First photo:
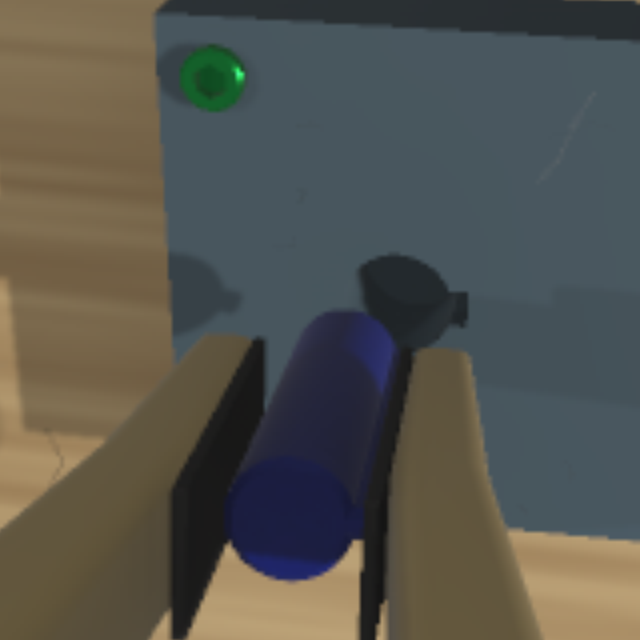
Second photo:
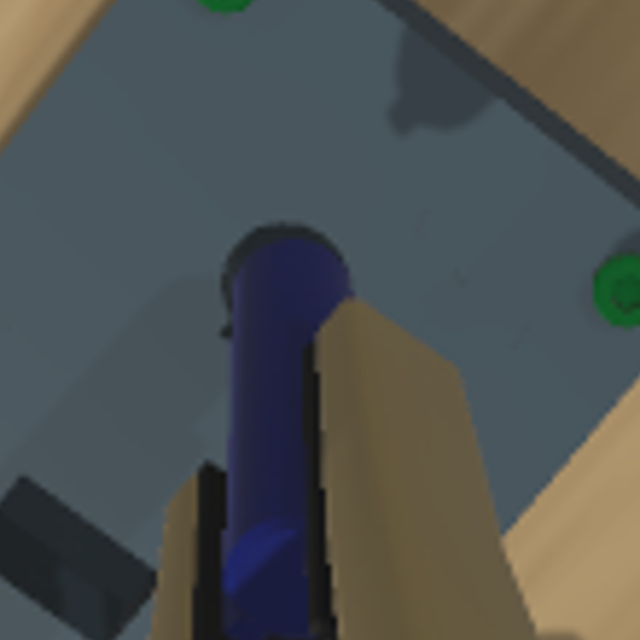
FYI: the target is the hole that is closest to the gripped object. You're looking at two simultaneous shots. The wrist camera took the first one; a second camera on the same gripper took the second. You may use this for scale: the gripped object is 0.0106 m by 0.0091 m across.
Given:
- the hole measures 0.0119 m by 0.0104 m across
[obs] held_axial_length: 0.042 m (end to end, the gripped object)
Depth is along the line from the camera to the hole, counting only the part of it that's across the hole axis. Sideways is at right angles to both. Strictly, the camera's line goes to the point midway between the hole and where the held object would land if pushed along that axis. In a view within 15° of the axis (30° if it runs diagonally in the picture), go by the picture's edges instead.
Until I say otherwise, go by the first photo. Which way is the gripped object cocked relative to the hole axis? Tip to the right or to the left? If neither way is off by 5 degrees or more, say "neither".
neither

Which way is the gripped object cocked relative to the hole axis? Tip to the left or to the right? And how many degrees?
Left, 1 degree

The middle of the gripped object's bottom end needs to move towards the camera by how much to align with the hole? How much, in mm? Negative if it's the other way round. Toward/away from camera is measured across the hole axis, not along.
+1

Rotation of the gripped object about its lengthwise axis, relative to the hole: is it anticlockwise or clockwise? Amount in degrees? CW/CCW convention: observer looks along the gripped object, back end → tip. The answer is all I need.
Clockwise, 1 degree

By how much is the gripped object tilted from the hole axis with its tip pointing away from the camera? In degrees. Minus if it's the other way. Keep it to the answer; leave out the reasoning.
+12

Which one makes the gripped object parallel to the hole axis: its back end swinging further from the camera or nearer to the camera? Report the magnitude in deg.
Further, 12 degrees
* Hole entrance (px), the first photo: x=398, y=304
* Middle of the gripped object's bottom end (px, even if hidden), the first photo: x=346, y=356
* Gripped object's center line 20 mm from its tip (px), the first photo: x=322, y=424
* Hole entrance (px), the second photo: x=286, y=285
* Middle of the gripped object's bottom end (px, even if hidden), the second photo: x=293, y=290
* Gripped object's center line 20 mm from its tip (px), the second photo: x=295, y=416
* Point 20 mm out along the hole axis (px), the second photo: x=260, y=355
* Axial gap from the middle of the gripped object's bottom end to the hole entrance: 11 mm
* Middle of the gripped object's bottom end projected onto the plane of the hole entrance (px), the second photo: x=305, y=255
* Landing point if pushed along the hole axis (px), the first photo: x=367, y=305
